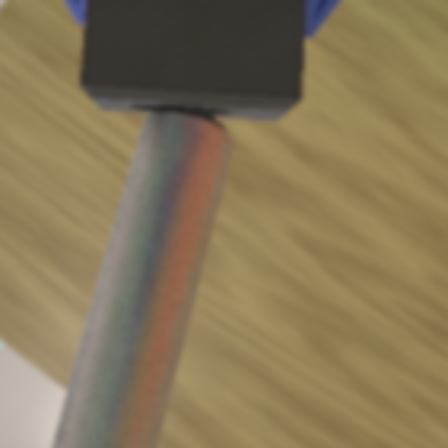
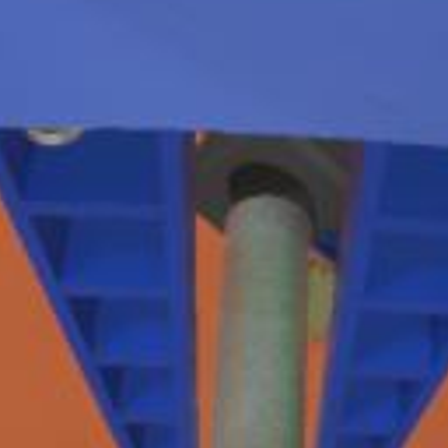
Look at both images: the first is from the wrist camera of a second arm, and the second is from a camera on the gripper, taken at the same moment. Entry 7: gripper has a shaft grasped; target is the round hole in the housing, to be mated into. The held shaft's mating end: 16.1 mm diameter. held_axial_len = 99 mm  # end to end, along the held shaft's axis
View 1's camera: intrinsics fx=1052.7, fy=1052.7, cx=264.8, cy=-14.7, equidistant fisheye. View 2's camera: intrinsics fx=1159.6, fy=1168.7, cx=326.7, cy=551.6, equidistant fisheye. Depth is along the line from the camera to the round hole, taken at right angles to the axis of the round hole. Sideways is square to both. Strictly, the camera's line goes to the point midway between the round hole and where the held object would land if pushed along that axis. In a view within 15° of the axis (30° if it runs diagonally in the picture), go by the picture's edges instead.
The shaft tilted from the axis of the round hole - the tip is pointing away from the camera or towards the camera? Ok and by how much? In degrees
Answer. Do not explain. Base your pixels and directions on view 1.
16° away
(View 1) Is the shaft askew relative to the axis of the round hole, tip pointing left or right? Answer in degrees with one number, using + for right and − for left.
11
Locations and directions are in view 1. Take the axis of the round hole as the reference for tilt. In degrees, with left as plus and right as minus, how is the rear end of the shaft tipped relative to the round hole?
+11°
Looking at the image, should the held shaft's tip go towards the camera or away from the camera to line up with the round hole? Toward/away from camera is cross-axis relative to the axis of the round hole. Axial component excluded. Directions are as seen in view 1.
Away
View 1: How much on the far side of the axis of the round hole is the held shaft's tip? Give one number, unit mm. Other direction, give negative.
-2.2
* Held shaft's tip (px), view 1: [192, 122]
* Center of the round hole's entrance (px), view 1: [181, 110]
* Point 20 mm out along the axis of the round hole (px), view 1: [174, 225]
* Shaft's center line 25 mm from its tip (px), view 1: [154, 260]
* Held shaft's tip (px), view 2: [269, 217]
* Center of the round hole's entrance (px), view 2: [270, 198]
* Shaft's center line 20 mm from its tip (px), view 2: [264, 298]
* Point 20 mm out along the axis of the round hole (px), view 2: [229, 272]
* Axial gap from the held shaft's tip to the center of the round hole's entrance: 2.2 mm
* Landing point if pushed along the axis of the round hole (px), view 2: [273, 209]
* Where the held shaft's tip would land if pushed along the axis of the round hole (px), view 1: [193, 109]
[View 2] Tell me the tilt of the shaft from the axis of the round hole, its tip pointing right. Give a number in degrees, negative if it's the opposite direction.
-19
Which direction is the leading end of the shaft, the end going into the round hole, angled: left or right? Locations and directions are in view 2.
left
